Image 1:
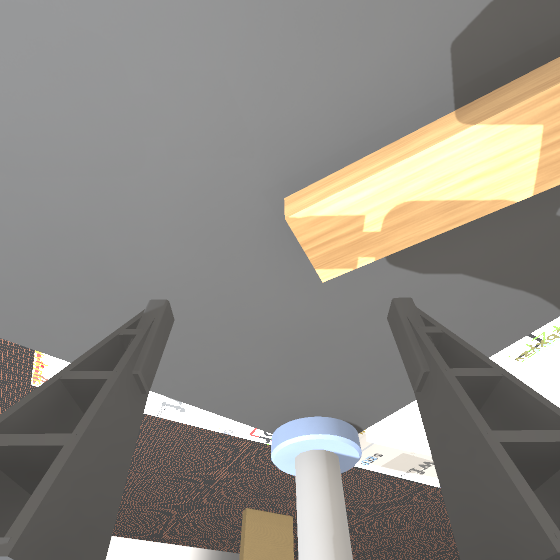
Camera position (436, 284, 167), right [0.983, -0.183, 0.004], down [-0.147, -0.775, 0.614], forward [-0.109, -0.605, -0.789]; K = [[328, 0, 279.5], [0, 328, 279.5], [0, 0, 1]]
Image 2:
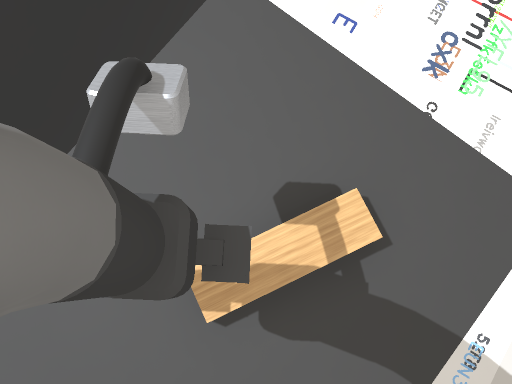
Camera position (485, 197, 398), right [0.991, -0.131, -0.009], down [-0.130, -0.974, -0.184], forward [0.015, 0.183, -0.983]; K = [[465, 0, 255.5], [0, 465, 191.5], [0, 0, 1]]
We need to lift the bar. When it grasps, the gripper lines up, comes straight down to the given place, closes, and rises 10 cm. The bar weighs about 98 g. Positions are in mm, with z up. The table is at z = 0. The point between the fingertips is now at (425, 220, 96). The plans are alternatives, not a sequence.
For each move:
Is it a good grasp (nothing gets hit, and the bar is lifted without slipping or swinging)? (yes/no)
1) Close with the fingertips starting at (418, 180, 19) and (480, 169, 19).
no
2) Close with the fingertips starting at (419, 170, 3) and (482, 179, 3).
no
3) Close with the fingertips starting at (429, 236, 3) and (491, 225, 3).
no
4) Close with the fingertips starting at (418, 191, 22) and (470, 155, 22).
no
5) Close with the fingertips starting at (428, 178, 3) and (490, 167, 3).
no
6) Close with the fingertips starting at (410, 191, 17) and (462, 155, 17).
no
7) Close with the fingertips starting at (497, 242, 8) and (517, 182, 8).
yes
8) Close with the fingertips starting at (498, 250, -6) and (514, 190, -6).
no
